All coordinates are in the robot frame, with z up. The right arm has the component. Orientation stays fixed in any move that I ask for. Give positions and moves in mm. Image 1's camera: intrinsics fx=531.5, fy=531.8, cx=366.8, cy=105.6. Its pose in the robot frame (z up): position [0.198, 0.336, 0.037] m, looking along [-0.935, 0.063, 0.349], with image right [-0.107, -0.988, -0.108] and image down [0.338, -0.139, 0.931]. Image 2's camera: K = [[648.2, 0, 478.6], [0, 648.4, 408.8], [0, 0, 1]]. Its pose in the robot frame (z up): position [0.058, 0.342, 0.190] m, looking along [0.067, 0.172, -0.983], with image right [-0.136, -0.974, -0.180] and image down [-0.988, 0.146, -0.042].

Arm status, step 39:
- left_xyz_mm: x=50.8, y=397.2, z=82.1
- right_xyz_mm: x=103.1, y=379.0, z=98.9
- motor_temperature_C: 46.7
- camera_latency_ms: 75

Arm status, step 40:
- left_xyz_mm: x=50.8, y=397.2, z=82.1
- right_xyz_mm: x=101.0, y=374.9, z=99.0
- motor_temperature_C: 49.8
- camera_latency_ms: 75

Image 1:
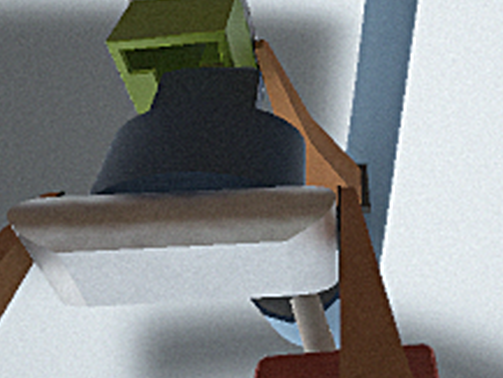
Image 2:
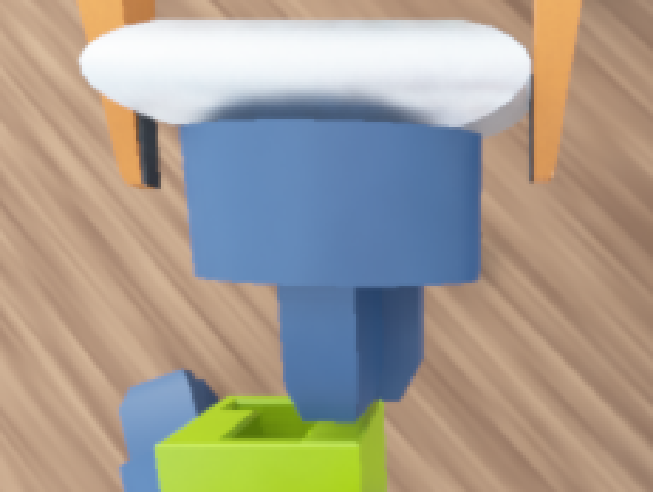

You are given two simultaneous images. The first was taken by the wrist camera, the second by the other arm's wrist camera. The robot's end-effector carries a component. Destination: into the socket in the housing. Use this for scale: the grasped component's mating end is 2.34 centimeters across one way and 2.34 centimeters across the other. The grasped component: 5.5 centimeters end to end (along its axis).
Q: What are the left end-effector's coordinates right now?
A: x=50.8, y=397.2, z=82.1

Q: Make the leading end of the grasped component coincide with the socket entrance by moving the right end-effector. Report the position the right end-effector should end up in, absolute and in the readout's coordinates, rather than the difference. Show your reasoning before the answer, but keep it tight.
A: Now at x=101.0, y=374.9, z=99.0
Move by x=-0.1, y=11.2, z=-0.8
x: 101.0 - 0.1 = 100.9
y: 374.9 + 11.2 = 386.1
z: 99.0 - 0.8 = 98.2
So: x=100.9, y=386.1, z=98.2

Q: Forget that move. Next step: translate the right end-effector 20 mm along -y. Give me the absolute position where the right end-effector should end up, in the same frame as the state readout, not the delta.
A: x=101.0, y=354.9, z=99.0
